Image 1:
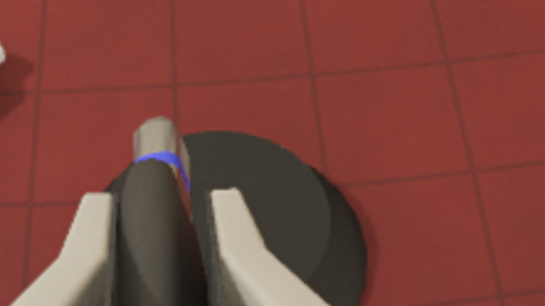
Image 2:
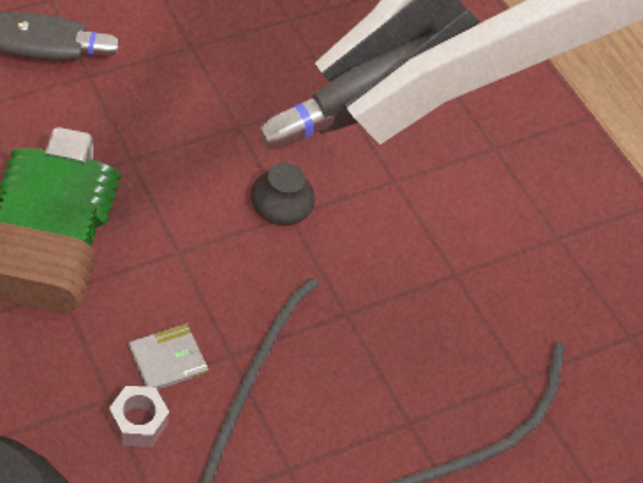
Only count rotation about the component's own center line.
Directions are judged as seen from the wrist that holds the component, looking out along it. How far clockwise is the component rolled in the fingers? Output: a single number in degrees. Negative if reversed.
-15
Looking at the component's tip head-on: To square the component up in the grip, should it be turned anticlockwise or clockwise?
Anticlockwise
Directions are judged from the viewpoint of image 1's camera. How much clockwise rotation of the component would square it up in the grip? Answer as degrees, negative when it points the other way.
15
